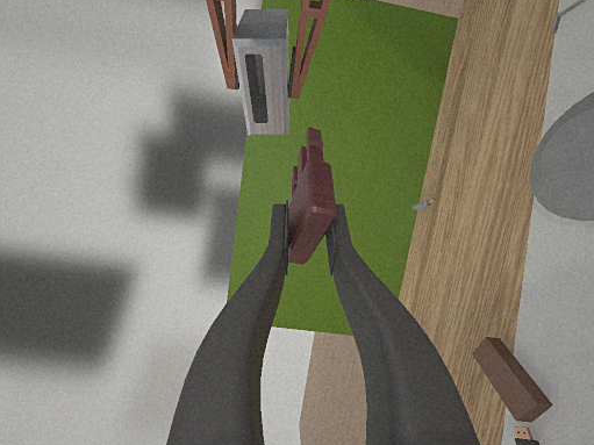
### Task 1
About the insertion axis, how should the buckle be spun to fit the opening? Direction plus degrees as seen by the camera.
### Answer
CCW 18°
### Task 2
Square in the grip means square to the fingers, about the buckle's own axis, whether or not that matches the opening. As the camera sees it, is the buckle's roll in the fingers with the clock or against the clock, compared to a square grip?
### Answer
with the clock
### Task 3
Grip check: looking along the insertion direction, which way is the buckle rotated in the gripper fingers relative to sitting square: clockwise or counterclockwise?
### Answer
Clockwise
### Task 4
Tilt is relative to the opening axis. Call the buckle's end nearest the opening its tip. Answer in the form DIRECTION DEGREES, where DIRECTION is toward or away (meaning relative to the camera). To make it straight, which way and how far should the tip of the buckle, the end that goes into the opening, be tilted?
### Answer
toward 2
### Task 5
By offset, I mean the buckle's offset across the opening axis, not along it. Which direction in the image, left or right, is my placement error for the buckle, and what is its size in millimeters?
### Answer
Right, 19.5 mm
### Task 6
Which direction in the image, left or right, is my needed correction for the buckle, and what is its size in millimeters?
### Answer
Left, 19.5 mm
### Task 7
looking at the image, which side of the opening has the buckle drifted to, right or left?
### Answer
right
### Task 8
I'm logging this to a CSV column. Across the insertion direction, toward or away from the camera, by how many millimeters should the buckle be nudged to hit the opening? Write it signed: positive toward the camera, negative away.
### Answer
18.7
